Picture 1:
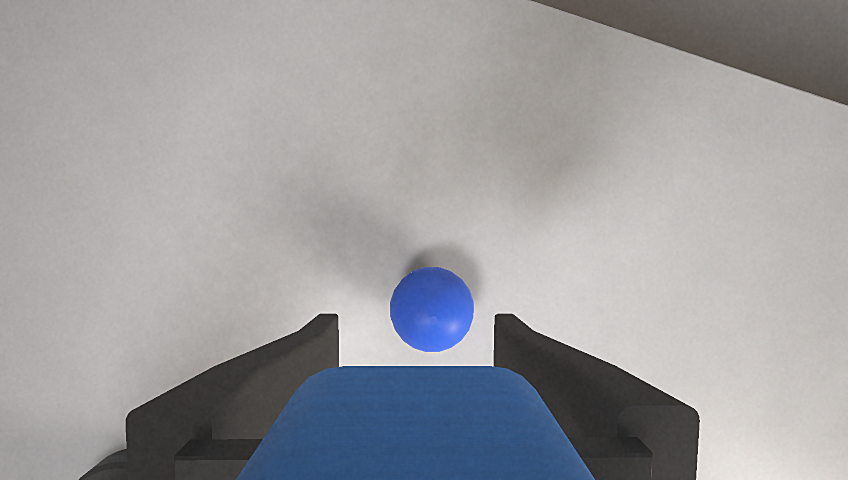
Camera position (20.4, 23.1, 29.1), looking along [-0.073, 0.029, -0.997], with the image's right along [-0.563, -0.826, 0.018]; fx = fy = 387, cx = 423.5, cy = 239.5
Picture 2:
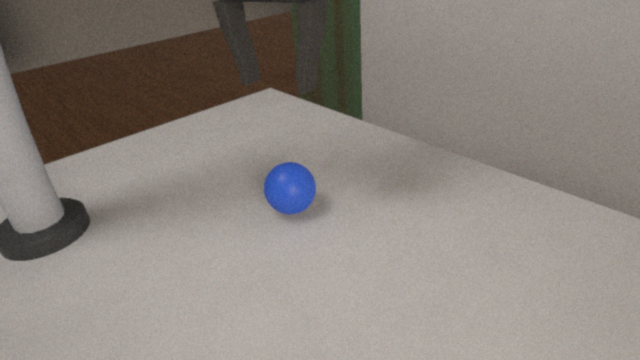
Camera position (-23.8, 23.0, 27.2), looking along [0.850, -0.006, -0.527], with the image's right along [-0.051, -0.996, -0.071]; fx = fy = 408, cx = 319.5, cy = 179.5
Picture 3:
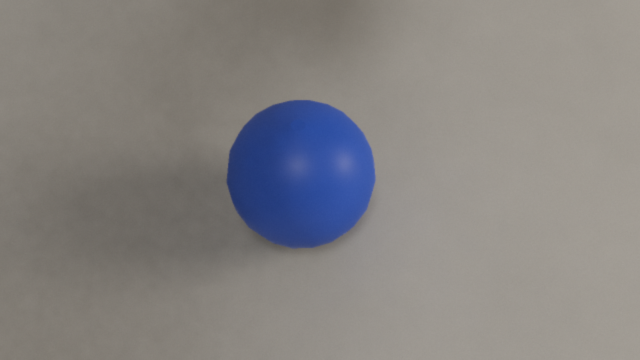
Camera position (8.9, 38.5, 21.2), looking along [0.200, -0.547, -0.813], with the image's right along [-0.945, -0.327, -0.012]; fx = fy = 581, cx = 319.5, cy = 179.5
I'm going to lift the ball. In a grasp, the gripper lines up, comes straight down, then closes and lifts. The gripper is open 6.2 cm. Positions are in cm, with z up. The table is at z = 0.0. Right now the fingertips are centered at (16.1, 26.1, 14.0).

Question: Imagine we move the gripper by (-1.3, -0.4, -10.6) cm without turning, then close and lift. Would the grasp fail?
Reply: No

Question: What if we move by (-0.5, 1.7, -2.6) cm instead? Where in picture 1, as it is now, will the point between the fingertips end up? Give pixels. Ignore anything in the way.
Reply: (393, 352)

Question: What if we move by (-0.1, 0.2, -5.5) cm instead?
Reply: (415, 311)

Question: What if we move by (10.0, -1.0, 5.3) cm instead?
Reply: (215, 62)

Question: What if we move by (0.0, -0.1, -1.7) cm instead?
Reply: (417, 327)

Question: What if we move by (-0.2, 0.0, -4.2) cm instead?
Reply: (418, 317)

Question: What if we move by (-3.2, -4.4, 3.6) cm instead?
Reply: (591, 387)

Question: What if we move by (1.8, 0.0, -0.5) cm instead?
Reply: (391, 302)

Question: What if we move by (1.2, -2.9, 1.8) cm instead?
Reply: (464, 285)
